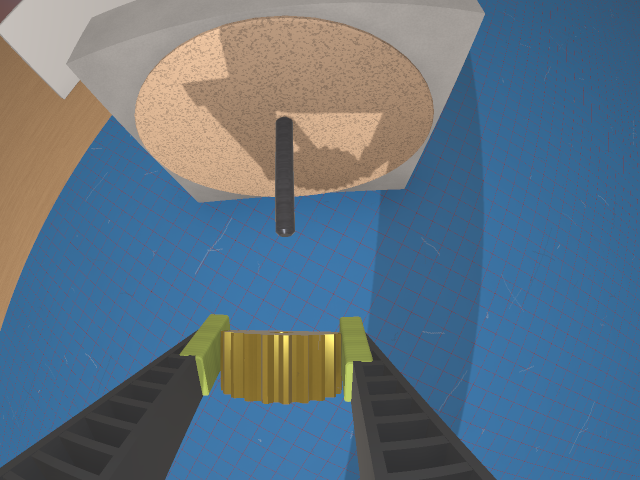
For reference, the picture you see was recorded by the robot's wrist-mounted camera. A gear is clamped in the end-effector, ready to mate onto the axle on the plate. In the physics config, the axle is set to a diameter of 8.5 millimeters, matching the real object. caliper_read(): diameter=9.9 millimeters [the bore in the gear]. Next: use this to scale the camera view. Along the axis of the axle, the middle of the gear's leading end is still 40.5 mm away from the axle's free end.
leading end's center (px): [281, 332]
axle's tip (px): [285, 235]
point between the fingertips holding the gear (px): [284, 333]
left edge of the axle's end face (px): [279, 235]
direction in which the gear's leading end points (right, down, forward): [0.00, -0.97, 0.25]
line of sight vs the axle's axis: 74 deg
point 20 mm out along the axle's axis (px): [286, 282]
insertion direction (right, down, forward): [-0.05, -0.96, 0.26]
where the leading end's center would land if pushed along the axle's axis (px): [278, 236]

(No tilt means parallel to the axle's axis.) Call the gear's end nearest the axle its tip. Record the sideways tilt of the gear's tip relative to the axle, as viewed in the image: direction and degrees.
Right, 3°

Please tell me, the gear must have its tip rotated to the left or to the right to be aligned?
To the left.

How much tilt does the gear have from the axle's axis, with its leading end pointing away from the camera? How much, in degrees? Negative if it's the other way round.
-1

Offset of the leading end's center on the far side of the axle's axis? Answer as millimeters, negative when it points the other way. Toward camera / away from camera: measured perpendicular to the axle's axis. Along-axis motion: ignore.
+2
